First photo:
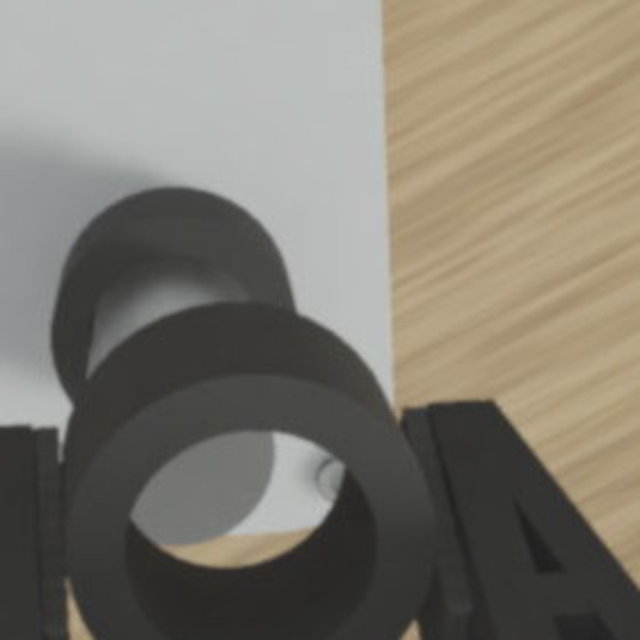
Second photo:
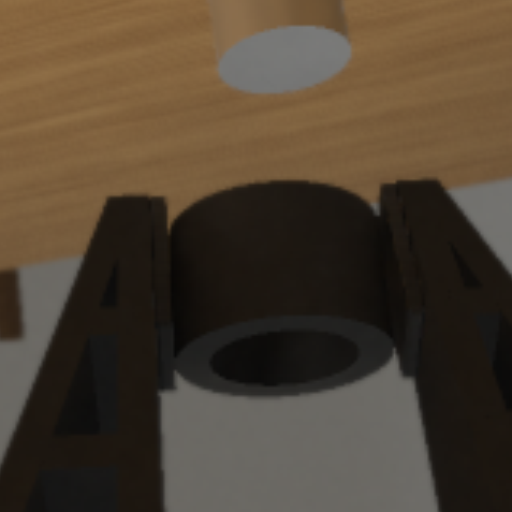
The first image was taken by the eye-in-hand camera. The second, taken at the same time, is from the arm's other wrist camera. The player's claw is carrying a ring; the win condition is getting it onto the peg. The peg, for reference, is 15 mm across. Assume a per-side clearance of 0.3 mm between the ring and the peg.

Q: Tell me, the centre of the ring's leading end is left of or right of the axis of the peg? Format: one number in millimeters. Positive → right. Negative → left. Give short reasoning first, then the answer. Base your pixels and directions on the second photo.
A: Leading end at (272, 229), peg at (284, 61)
Gap along the axis ≈ 17.9 mm
Pushed straight on, it lands at (250, 85)
Its miss has a component of 37.5 px left
Scale that way ≈ 8.9 px/mm
Offset = 37.5 / 8.9 = 4.2 mm
=> -4.2
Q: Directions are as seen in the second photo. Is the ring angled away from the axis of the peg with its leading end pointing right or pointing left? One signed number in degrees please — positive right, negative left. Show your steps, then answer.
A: Leading end at (272, 229)
10 mm back along its center line: (280, 313)
If it were straight, that would be at (285, 315)
The difference has a component of 4.8 px left
At about 9.47 px/mm, that's 4.8 / 9.47 = 0.5 mm
Its back end leans asin(0.5 / 10) = 3° that way, so its leading end points right
=> 3
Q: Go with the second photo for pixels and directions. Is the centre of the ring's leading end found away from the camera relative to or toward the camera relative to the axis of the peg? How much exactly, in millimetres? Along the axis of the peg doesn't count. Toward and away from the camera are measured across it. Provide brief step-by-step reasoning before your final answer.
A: The second photo: leading end at (272, 229), peg at (284, 61)
The first photo: leading end at (229, 461), peg at (176, 453)
Let g be the gap along the axis, d the offset away from the second photo's camera, and s the offset to the right in the second photo
s ≈ -4.2 mm
In the second photo it looks 17.8 mm out along the axis: 0.88 g + 0.48 d + 0.01 s = 17.8
In the first photo it looks 0.6 mm out along the axis: 0.29 g - 0.95 d + 0.13 s = 0.6
Solving: g = 17.9 mm, d = 4.3 mm
=> away, 4.3 mm
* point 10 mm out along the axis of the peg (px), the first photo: (177, 494)
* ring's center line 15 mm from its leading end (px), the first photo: (251, 549)
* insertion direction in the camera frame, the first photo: [0.04, -0.27, 0.96]
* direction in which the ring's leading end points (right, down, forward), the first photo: [-0.02, -0.33, 0.94]
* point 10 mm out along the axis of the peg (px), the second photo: (297, 141)
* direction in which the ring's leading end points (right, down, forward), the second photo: [-0.05, -0.87, 0.48]
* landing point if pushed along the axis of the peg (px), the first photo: (223, 390)
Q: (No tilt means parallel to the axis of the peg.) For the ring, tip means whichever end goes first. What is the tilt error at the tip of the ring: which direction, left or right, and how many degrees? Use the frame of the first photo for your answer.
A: Left, 3°
